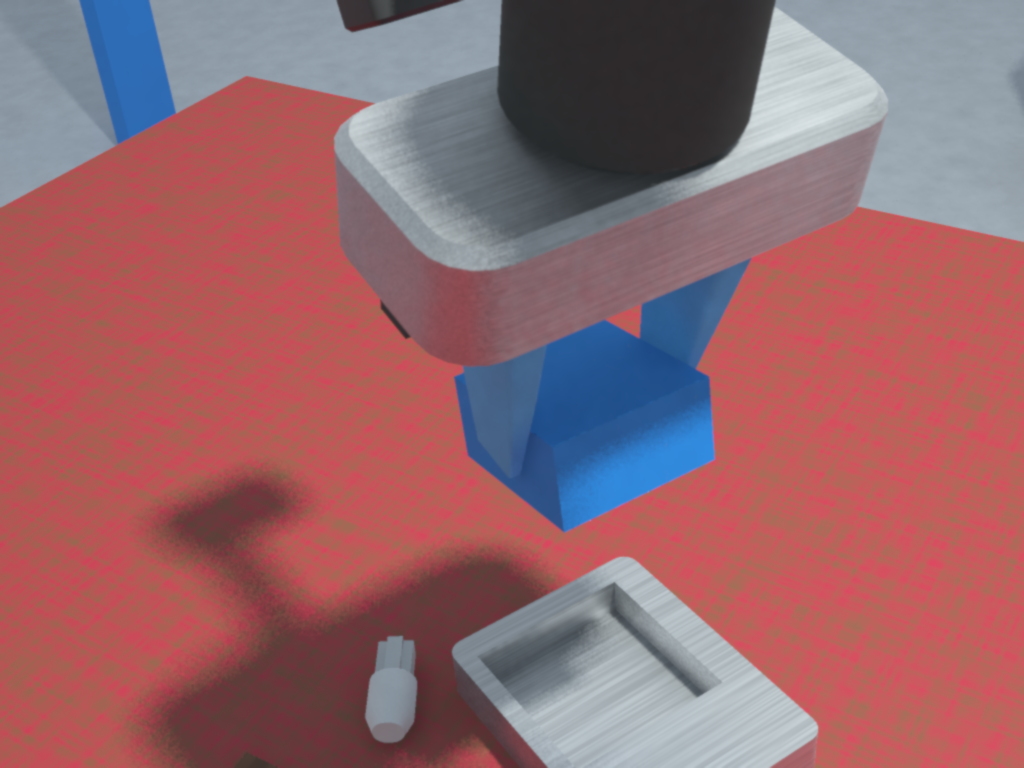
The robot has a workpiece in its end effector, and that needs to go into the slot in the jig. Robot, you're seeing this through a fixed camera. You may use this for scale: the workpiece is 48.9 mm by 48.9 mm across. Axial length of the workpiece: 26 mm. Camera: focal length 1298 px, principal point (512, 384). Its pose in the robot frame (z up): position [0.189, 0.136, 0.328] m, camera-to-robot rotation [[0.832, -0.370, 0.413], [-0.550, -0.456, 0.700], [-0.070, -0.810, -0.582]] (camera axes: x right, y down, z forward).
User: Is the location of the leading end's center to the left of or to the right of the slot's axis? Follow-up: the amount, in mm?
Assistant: 0.2 mm right
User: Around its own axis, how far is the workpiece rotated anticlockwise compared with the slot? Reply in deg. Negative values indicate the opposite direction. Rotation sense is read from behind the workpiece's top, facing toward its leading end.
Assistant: -1
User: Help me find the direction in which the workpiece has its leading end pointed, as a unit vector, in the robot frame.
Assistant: [-0.01, -0.13, -0.99]
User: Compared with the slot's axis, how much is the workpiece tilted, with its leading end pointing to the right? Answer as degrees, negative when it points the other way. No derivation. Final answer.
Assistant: 4
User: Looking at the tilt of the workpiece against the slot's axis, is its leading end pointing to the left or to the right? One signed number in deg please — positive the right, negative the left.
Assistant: 4
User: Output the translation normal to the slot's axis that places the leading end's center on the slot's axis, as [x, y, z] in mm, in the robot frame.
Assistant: [0.0, 0.2, 0.0]
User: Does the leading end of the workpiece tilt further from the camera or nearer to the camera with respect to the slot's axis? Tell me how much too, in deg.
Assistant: 6 degrees nearer
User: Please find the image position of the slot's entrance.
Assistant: (597, 669)
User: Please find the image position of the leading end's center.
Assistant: (588, 458)
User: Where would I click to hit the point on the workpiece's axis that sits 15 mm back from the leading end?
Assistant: (582, 411)
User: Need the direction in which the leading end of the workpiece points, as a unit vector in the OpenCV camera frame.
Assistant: [0.13, 0.87, 0.48]
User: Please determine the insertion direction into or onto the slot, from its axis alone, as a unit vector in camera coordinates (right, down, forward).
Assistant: [0.07, 0.81, 0.58]
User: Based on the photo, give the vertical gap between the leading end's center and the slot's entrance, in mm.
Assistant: 85.1
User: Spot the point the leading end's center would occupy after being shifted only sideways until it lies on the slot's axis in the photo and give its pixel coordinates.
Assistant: (587, 457)
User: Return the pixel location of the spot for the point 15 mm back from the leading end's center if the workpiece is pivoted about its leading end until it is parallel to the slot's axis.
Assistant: (586, 414)
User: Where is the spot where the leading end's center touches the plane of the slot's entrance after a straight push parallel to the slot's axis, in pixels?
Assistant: (598, 669)
